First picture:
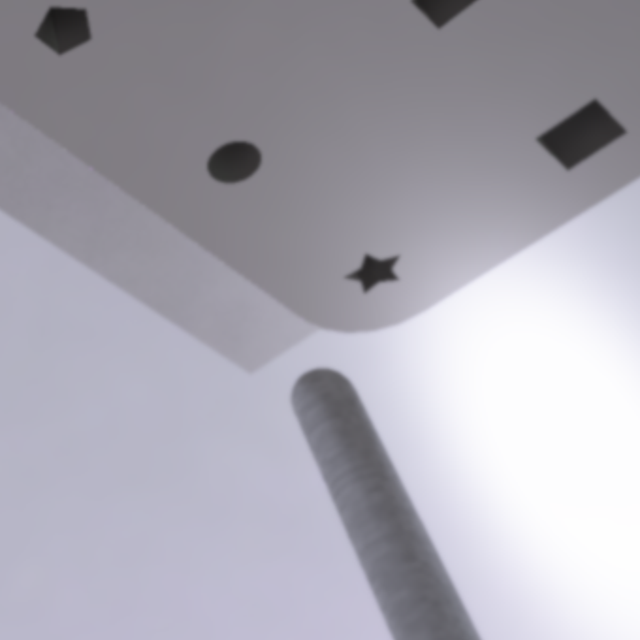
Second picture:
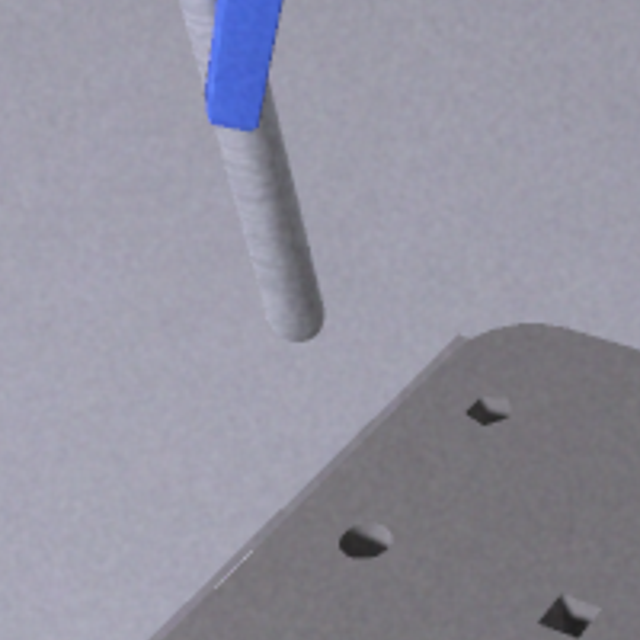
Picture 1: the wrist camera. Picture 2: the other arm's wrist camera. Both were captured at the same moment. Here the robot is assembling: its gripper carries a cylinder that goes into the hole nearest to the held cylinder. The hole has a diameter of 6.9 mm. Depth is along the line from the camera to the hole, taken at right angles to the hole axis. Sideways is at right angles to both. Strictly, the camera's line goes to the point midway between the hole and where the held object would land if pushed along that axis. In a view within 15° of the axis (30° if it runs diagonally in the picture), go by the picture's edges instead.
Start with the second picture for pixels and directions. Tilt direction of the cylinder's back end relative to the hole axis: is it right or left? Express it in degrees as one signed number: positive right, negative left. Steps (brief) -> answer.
Tip at (301, 335)
20 mm back along its center line: (263, 185)
If it were straight, that would be at (266, 178)
The difference has a component of 4.5 px left
At about 9.6 px/mm, that's 4.5 / 9.6 = 0.5 mm
Its back end leans asin(0.5 / 20) = 1° that way, so its tip points right
Final answer: -1
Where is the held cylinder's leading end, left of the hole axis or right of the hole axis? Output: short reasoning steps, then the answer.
Tip at (301, 335), hole at (365, 540)
Gap along the axis ≈ 32.6 mm
Pushed straight in, it lands at (349, 545)
Its miss has a component of 16.7 px left
Scale that way ≈ 7.77 px/mm
Offset = 16.7 / 7.77 = 2.1 mm
Final answer: left
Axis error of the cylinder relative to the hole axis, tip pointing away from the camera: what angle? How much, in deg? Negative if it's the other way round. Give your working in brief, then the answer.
If it were straight, the cylinder would be seen about 56° from end-on
It's seen about 52° from end-on
Its back end leans 56 - 52 = 4° towards the camera, so its tip points away from the camera
Final answer: 4
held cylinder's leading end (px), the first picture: (312, 375)
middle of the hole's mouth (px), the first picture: (234, 162)
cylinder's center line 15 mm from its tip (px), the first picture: (373, 505)
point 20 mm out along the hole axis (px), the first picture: (278, 274)
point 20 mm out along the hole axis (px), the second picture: (339, 418)
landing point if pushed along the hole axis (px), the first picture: (234, 175)
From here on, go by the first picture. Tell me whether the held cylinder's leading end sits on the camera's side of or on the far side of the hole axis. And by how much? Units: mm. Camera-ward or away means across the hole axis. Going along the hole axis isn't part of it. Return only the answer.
2.1 mm to the far side
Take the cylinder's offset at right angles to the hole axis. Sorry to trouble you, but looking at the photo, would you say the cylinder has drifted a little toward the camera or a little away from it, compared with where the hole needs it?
away
